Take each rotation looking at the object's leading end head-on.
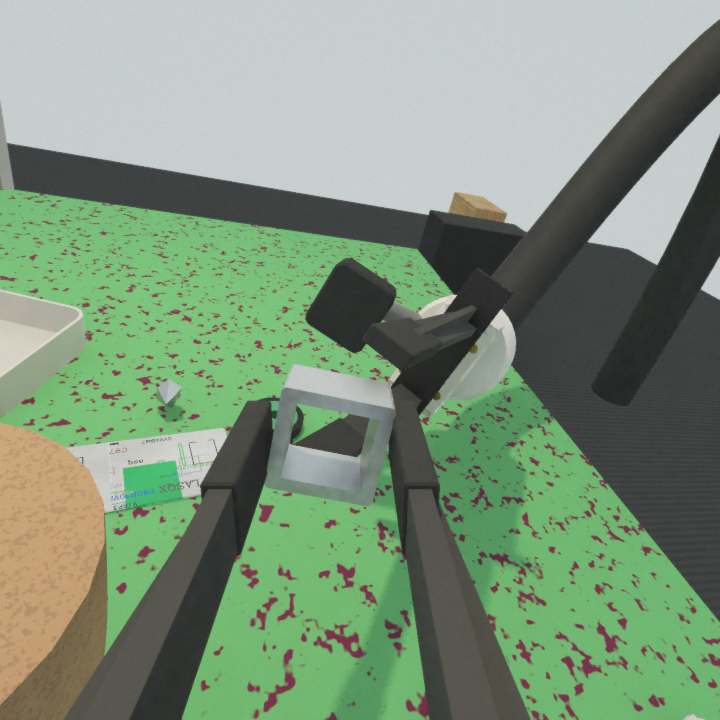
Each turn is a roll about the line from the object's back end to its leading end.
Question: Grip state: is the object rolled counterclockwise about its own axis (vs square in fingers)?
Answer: yes
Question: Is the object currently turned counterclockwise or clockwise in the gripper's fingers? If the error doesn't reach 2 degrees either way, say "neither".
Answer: counterclockwise
